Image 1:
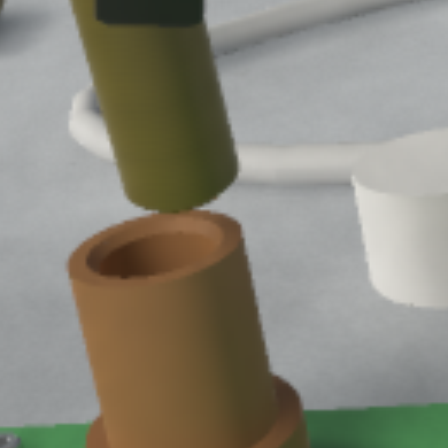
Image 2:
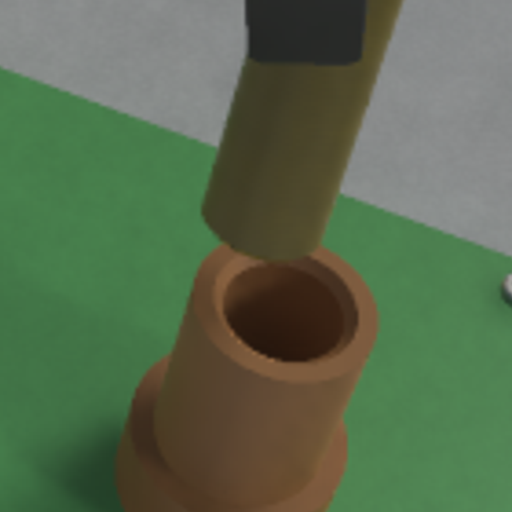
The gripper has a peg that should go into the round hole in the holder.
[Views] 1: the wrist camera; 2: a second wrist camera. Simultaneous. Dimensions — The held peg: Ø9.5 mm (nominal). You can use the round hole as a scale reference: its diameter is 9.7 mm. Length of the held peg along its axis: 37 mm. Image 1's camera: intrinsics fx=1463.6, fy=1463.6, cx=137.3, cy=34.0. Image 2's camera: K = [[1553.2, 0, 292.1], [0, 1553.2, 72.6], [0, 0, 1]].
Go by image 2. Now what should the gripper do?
Swing the peg's top 13° closer to the camera, pivoting on its tip. Move the peg 3.8 mm right and 1.1 mm closer to the camera. Then push it straight in.
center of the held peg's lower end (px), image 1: (183, 183)
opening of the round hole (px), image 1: (154, 246)
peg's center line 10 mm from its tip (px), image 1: (155, 77)
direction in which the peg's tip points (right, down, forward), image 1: [0.23, 0.87, 0.45]
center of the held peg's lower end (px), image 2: (259, 229)
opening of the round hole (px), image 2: (286, 304)
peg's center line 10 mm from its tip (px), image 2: (294, 118)
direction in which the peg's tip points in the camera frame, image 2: [-0.27, 0.85, 0.45]
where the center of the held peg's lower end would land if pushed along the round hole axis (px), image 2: (243, 278)
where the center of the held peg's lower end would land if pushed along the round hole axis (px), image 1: (196, 247)
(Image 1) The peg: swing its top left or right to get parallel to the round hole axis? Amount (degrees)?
2° right
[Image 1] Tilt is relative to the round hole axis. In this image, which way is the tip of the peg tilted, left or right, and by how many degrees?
Right, 2 degrees
